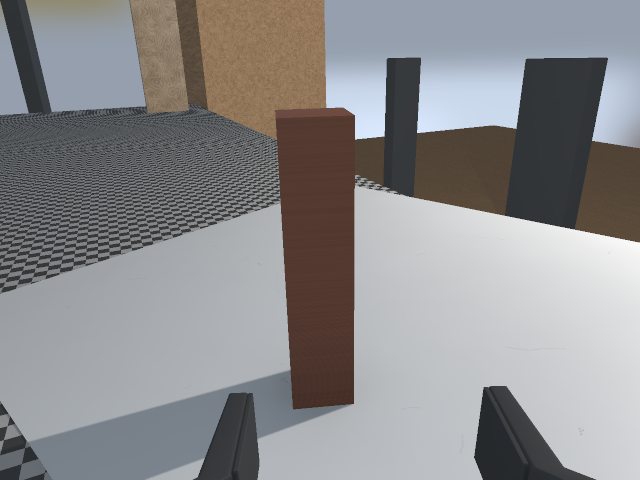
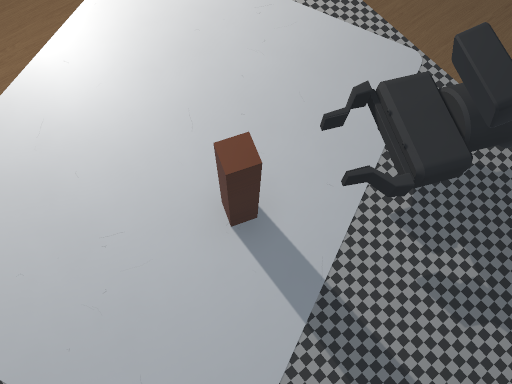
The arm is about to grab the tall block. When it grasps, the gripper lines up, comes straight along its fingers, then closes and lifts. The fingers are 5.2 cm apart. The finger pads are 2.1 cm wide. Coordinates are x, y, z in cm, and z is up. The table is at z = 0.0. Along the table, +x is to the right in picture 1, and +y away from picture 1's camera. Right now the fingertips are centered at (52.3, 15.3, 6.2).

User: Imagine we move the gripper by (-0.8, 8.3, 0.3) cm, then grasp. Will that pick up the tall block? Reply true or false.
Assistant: true

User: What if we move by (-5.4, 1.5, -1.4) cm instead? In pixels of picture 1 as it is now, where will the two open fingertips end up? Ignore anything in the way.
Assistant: (73, 430) and (260, 425)
